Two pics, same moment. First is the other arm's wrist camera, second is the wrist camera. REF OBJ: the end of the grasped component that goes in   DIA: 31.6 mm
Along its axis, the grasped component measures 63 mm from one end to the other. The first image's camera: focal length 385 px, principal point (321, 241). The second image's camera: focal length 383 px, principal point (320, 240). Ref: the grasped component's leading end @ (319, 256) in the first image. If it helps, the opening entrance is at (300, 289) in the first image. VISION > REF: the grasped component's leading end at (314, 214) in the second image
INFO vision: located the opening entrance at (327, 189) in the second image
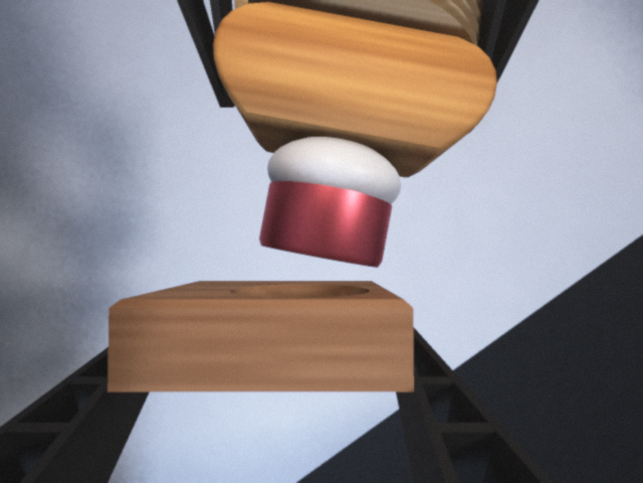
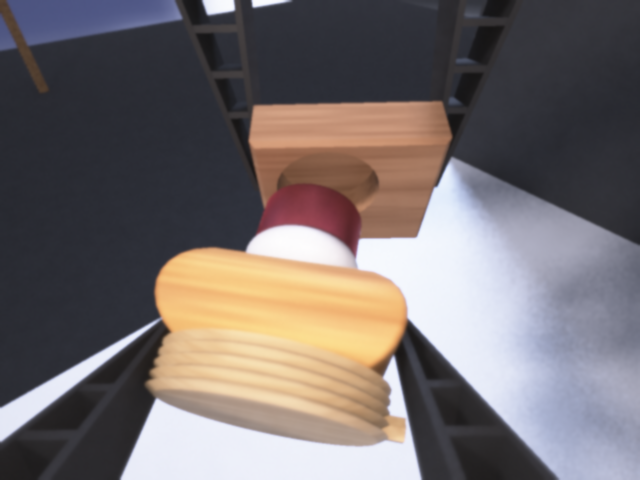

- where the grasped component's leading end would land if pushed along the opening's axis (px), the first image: (319, 288)

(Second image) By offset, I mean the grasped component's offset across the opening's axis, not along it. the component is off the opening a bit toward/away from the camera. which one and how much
away, 2.8 mm

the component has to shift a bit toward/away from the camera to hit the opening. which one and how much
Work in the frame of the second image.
toward, 2.8 mm
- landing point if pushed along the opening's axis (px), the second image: (314, 195)
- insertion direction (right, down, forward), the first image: [0.00, 1.00, -0.03]
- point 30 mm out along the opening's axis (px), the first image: (300, 169)
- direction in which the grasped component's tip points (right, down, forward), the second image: [0.18, -0.82, 0.54]

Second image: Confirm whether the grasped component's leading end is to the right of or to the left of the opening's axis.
left

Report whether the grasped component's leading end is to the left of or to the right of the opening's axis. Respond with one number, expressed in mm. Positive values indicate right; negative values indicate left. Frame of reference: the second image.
-4.6
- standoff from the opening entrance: 8.2 mm
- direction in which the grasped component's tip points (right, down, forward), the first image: [-0.18, 0.98, -0.02]

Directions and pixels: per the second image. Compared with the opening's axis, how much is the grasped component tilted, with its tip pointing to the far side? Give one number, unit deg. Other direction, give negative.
0
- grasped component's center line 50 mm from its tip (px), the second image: (278, 367)

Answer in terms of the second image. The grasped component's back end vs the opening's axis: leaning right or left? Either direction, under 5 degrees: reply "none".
left

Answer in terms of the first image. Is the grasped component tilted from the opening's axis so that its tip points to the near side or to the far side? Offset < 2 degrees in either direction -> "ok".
ok

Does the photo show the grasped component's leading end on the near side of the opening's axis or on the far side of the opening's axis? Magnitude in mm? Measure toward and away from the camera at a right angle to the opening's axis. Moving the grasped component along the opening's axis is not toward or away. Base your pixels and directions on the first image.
far side, 2.6 mm

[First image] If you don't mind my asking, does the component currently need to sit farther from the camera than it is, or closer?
closer
